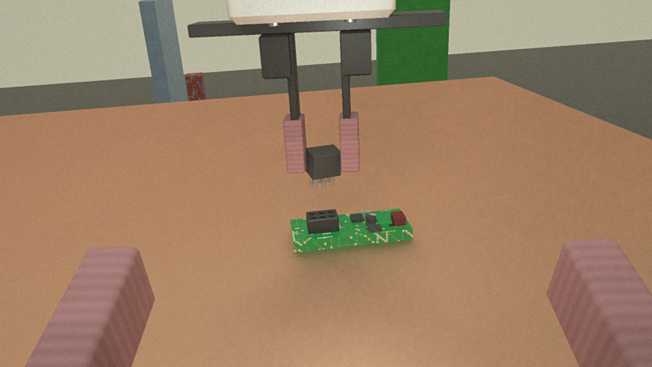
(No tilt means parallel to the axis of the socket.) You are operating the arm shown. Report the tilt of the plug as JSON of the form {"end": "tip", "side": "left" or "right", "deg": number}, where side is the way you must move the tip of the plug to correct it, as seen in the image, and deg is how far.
{"end": "tip", "side": "right", "deg": 7}

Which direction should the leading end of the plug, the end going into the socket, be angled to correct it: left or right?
right

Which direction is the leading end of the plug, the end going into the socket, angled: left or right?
left

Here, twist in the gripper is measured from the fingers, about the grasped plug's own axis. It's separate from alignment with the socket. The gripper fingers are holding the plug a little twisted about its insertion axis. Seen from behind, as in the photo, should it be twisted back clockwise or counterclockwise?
Clockwise

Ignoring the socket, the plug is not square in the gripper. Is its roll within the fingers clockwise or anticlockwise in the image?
Anticlockwise

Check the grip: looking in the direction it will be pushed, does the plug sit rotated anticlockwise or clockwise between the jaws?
It sits rotated anticlockwise between the jaws.

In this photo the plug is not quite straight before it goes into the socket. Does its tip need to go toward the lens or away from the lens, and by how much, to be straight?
Toward the lens, 8°

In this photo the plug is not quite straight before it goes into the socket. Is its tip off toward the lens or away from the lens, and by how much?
Away from the lens, 8°

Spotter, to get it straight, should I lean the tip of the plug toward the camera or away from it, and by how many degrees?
Toward the camera, 8°

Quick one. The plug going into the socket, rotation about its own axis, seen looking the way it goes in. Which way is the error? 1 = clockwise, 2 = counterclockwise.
2

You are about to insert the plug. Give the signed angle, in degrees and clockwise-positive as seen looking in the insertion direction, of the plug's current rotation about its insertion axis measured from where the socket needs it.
-17°

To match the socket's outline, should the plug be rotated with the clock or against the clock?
with
